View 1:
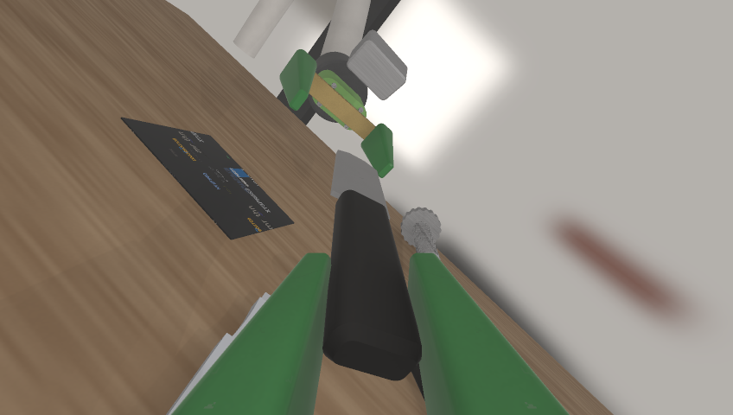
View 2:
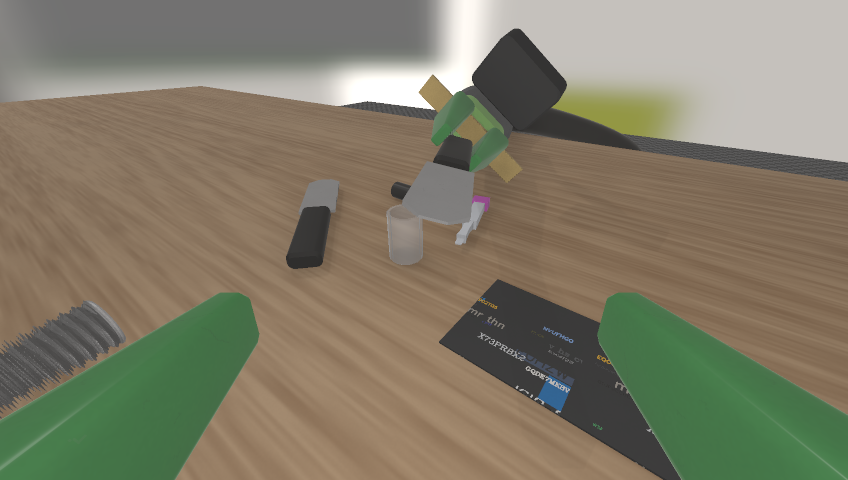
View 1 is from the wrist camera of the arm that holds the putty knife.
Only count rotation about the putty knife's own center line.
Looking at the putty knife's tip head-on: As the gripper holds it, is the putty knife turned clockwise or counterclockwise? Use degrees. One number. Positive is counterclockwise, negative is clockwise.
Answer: +30
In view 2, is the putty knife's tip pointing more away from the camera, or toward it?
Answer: toward
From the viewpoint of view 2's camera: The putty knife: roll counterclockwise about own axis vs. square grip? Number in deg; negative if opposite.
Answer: +30
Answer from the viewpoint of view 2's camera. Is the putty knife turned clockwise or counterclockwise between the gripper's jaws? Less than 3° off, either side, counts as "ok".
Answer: counterclockwise
